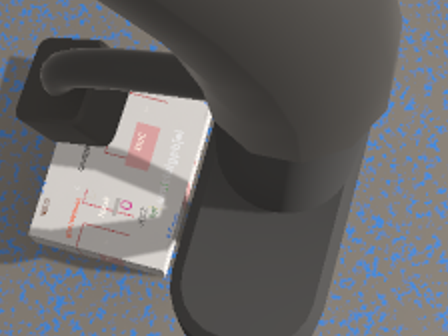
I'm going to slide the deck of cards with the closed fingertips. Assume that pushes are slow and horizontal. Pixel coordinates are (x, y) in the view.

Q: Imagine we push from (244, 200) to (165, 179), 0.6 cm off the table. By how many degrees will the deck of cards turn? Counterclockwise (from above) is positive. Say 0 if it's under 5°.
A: 0

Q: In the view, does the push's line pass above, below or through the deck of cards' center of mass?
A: Through it

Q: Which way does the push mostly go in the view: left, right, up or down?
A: left
